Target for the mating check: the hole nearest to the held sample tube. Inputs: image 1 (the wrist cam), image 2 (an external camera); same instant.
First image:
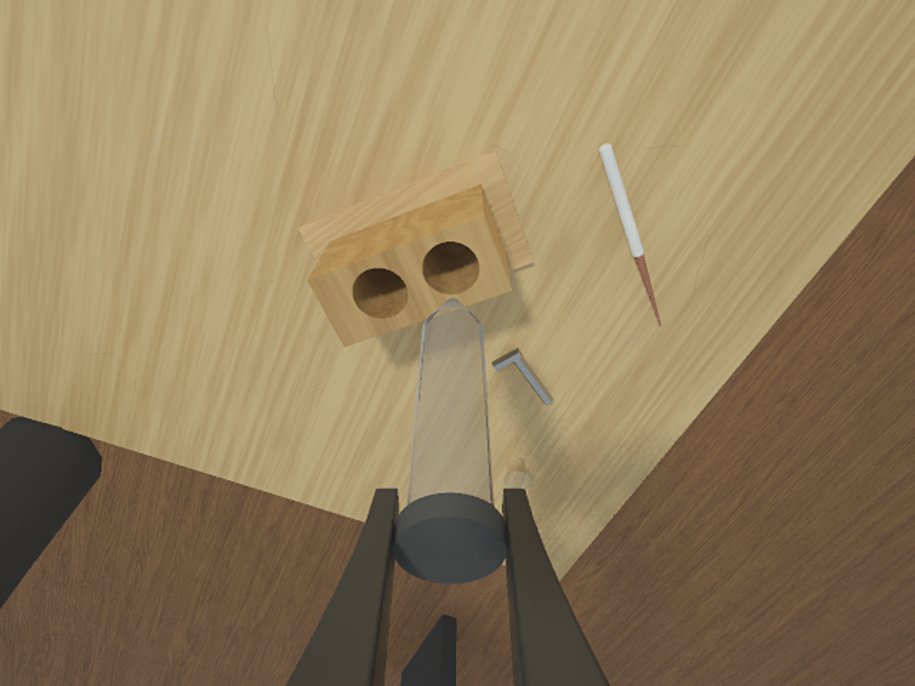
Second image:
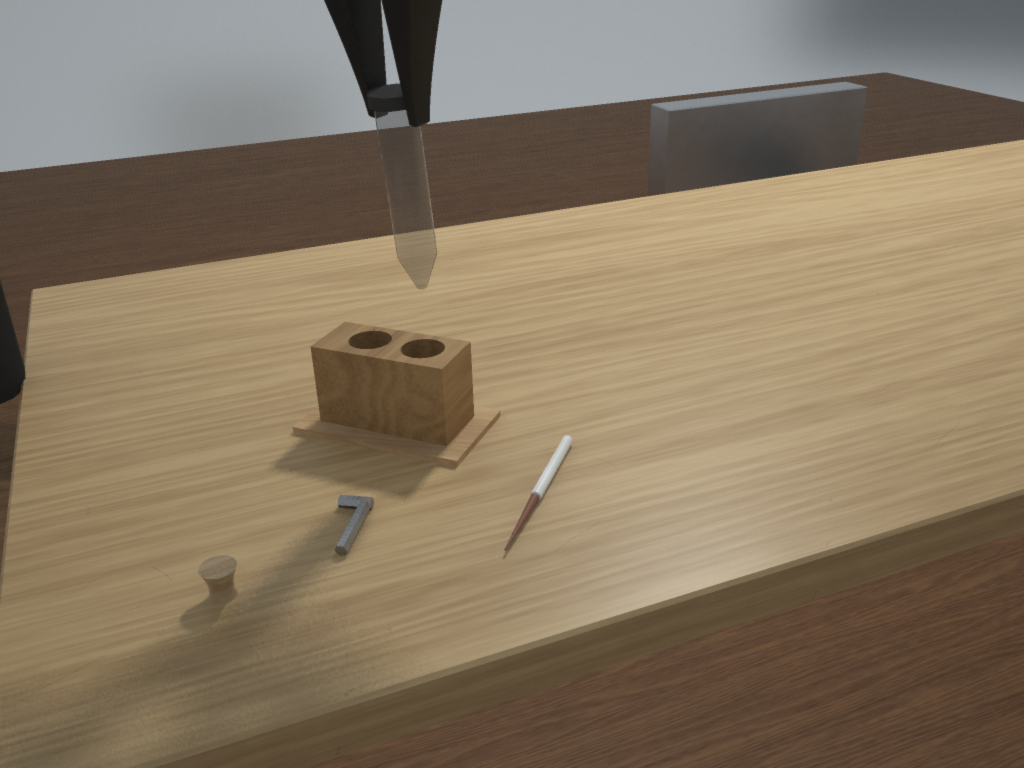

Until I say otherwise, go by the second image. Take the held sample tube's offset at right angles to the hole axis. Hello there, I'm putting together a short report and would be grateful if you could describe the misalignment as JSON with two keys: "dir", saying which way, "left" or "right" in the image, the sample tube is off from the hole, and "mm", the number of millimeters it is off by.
{"dir": "right", "mm": 2.2}
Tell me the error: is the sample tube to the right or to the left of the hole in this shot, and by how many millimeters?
To the right, 2.2 millimeters
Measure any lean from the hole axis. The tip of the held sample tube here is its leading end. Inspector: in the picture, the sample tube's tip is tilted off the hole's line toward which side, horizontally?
Right
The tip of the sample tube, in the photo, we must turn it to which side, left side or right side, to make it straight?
left
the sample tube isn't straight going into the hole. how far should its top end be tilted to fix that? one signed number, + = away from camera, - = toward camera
+4°
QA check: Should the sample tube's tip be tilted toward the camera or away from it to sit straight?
The tip should be tilted 4° toward the camera.
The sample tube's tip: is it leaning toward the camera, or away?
away
